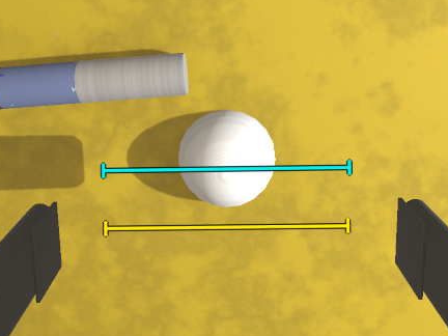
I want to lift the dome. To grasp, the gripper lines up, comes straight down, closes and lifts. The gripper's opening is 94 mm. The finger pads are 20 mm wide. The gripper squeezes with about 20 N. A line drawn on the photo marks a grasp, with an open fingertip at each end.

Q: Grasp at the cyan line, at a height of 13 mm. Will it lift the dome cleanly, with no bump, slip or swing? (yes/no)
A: no
